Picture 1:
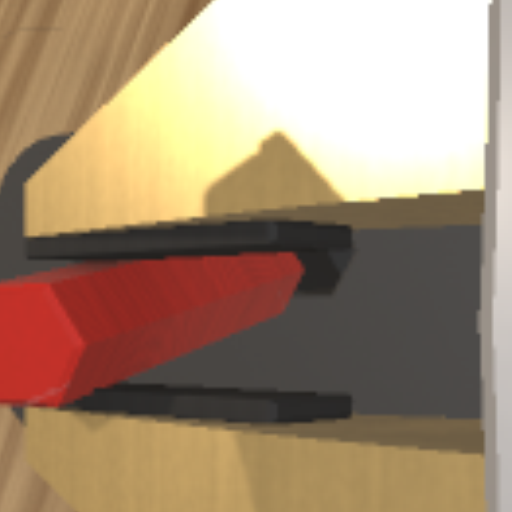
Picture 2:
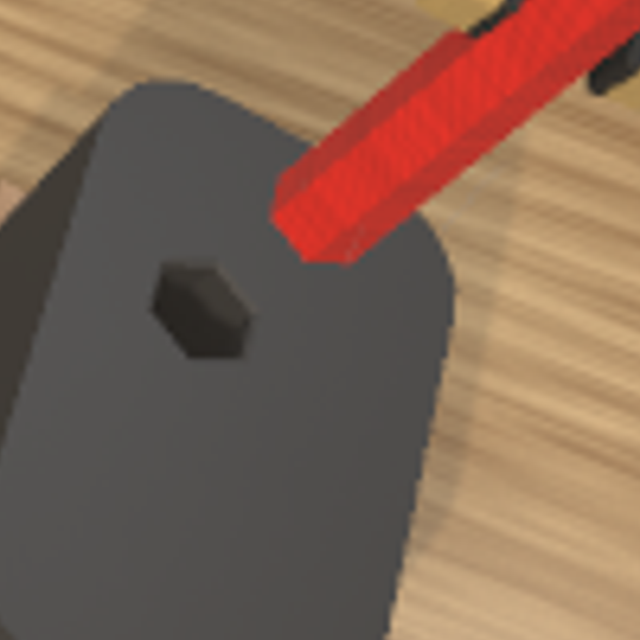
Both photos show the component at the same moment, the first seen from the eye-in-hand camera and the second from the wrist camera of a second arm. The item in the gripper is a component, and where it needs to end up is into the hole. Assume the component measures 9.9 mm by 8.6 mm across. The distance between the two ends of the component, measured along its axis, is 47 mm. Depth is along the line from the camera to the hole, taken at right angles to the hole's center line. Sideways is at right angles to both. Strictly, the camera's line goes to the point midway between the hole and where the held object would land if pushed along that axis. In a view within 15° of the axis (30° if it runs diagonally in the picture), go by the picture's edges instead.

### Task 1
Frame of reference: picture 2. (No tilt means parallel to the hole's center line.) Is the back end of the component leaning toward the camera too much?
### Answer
No
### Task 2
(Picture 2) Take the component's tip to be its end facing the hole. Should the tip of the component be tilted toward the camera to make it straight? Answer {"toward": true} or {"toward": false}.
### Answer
{"toward": false}
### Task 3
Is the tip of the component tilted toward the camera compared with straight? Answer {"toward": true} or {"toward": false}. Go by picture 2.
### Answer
{"toward": true}
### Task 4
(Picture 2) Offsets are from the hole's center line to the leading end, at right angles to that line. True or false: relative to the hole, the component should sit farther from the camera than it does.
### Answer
False
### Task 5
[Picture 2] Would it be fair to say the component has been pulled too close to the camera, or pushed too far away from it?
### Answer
pushed
